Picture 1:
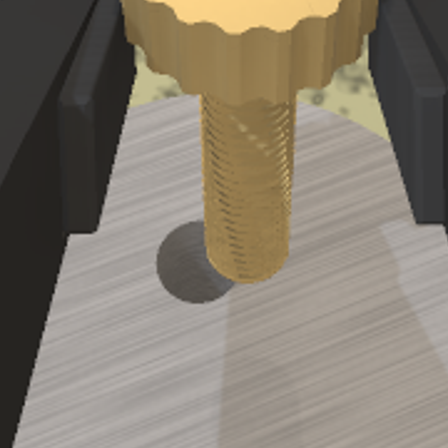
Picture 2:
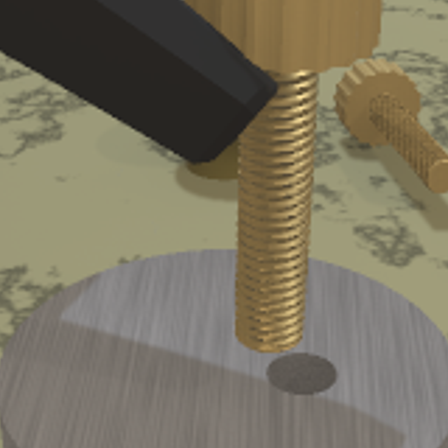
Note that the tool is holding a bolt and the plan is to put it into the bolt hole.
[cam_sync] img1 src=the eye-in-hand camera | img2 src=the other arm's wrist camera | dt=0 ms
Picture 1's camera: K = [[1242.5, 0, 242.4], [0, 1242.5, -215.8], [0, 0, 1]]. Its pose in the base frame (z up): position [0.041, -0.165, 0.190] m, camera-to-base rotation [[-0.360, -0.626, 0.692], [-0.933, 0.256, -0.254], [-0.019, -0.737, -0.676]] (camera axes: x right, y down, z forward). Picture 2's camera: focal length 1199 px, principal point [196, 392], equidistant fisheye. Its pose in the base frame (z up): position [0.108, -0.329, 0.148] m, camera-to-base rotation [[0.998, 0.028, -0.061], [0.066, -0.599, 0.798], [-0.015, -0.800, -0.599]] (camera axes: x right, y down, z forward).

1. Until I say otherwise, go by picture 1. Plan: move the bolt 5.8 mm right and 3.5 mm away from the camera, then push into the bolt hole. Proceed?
No. That move goes the wrong way. Move the bolt 5.8 mm left and 3.5 mm away from the camera. Then slide it straight in.
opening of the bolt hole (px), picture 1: [199, 261]
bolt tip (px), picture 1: [247, 245]
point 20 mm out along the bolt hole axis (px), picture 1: [191, 176]
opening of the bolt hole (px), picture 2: [302, 373]
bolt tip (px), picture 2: [268, 334]
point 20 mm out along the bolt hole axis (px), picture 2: [307, 258]
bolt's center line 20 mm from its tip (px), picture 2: [274, 211]
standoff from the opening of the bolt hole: 10.0 mm
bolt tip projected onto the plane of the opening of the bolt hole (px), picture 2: [267, 390]
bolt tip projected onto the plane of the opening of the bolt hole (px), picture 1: [248, 285]
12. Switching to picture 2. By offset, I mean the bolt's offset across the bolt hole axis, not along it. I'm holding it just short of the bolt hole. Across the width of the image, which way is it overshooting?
To the left.
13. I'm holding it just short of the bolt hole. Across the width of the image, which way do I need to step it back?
To the right.
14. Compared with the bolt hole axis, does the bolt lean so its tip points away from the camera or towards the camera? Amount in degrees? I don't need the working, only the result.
2° away
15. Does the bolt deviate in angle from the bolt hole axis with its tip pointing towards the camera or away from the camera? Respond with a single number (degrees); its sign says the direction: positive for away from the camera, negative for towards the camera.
2
